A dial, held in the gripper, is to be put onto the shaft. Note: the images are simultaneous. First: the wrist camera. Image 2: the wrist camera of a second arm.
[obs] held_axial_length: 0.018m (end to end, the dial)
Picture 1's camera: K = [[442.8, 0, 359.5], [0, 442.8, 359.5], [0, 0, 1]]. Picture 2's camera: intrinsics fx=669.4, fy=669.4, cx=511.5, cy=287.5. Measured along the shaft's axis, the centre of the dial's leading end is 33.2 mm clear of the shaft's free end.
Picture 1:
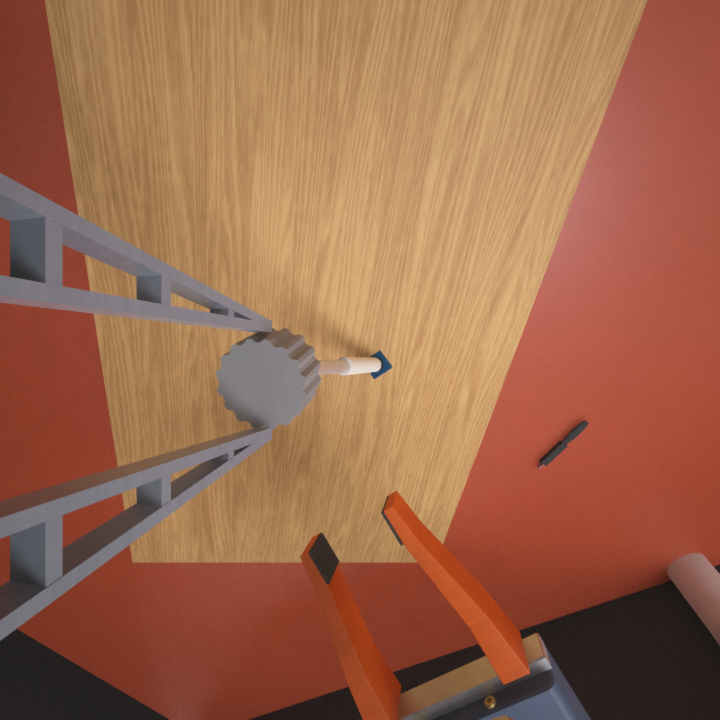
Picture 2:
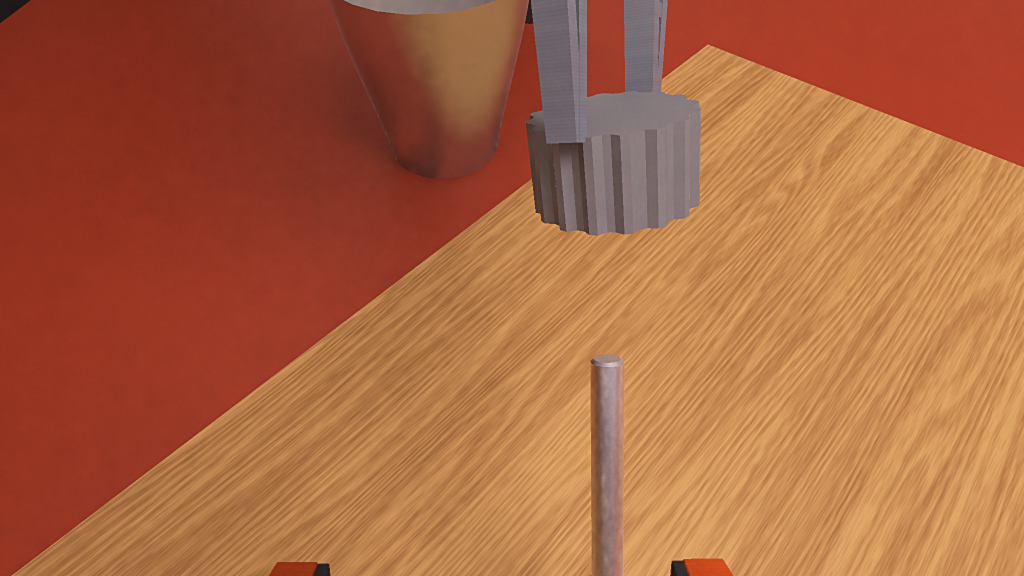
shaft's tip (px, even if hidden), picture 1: (308, 367)
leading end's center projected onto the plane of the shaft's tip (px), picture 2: (615, 359)
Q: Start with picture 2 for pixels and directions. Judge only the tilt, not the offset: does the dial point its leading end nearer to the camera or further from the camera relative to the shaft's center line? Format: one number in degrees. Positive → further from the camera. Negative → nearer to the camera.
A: 16.2
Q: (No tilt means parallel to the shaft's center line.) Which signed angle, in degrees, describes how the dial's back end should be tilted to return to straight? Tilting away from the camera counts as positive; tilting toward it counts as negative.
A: +16.2°
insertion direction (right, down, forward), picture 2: [0.03, 0.98, 0.21]
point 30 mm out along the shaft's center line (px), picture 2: (607, 217)
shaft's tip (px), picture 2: (607, 358)
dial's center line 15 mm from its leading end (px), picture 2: (612, 128)
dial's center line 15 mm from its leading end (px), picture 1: (264, 382)
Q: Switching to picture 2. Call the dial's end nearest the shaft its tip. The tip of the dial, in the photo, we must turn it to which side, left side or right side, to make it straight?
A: left
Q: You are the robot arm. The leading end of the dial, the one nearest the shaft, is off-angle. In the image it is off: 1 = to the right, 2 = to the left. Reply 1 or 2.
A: 1
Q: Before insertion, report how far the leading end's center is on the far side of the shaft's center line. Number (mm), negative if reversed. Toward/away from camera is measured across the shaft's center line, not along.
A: -0.8
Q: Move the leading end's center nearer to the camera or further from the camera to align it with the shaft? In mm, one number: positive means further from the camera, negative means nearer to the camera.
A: 0.8
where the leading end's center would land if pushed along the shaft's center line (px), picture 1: (312, 368)
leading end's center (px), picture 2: (616, 201)
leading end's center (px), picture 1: (279, 369)
